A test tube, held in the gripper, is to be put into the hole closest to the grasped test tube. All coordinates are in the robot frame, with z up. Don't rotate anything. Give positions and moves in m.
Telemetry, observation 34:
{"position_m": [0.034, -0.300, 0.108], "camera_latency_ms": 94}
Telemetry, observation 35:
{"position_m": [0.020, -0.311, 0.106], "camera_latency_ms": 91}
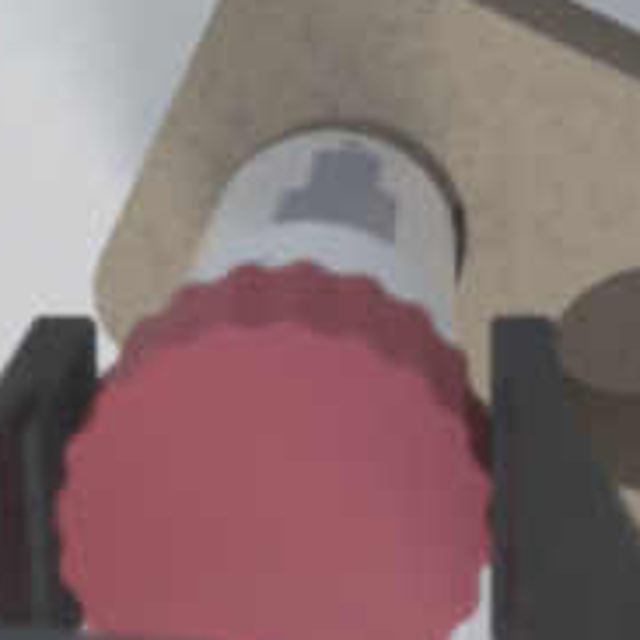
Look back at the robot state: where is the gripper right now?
[0.020, -0.311, 0.106]

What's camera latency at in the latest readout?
91 ms
